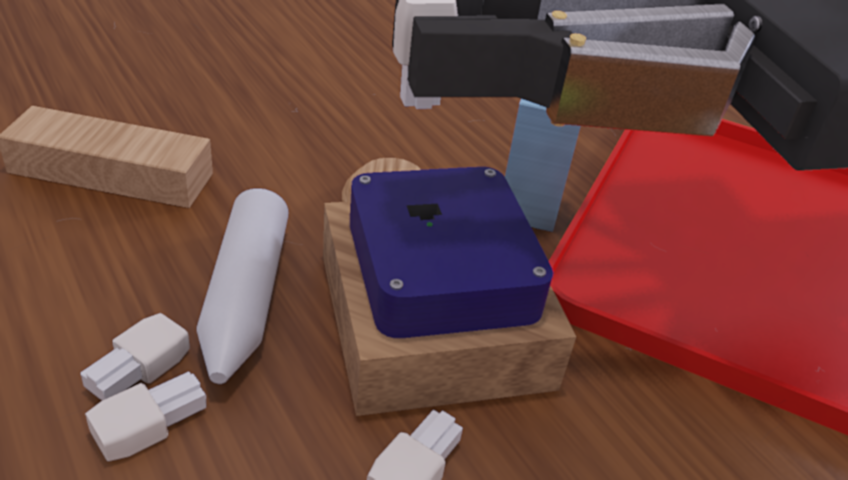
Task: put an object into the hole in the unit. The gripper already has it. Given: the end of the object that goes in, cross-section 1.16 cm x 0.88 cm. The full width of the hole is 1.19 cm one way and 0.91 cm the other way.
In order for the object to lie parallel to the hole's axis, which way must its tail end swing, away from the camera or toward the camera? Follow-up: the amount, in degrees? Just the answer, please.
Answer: Toward, 4 degrees
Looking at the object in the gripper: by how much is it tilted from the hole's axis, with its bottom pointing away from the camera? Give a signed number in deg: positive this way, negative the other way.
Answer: -4
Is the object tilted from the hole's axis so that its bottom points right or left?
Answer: Right
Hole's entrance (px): (424, 210)
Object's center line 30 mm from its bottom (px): (427, 11)
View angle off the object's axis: 64 degrees
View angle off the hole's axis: 53 degrees
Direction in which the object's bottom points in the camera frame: [-0.08, 0.81, 0.58]
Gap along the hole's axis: 44 mm
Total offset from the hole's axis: 6 mm
